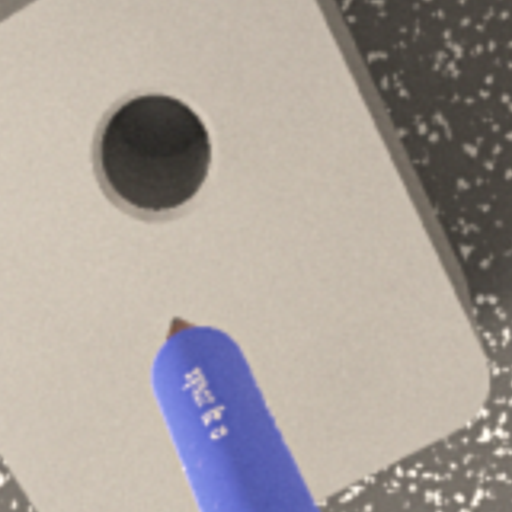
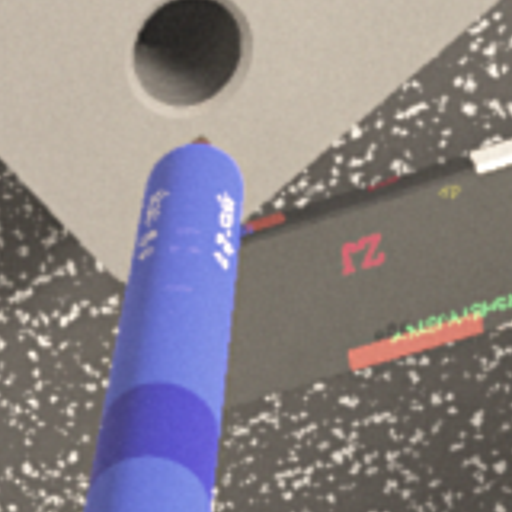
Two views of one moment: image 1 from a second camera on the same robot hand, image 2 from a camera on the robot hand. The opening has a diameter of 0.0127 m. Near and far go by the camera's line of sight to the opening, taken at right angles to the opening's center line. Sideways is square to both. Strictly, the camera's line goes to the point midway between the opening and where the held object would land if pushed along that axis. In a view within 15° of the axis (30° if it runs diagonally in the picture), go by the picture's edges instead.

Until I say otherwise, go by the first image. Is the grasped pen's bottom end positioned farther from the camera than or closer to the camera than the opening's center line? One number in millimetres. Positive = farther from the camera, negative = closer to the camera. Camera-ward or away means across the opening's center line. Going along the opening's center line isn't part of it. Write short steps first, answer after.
The first image: leading end at (176, 321), opening at (155, 156)
The second image: leading end at (201, 140), opening at (188, 55)
Let g be the gap along the axis, d the offset away from the first image's camera, and s the offset to the right in the first image
s ≈ 3.4 mm
In the first image it looks 15.0 mm out along the axis: 0.27 g + 0.96 d - 0.02 s = 15.0
In the second image it looks 7.9 mm out along the axis: 0.35 g - 0.9 d - 0.27 s = 7.9
Solving: g = 38.0 mm, d = 5.0 mm
=> 5.0
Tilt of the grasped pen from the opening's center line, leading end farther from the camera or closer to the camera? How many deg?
closer, 1°
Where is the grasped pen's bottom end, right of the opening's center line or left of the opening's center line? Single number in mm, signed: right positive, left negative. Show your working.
Leading end at (176, 321), opening at (155, 156)
Gap along the axis ≈ 38.0 mm
Pushed straight in, it lands at (182, 204)
Its miss has a component of 30.0 px right
Scale that way ≈ 8.72 px/mm
Offset = 30.0 / 8.72 = 3.4 mm
=> 3.4
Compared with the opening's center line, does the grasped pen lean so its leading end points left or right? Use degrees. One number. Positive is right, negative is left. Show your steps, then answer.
Leading end at (176, 321)
30 mm back along its center line: (232, 449)
If it were straight, that would be at (169, 440)
The difference has a component of 63.0 px right
At about 11.06 px/mm, that's 63.0 / 11.06 = 5.7 mm
Its tail end leans asin(5.7 / 30) = 11° that way, so its leading end points left
=> -11
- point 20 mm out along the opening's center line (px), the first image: (150, 211)
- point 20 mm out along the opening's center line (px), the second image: (213, 117)
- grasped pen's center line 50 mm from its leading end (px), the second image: (167, 370)
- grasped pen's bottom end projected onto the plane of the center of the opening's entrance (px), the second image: (155, 16)
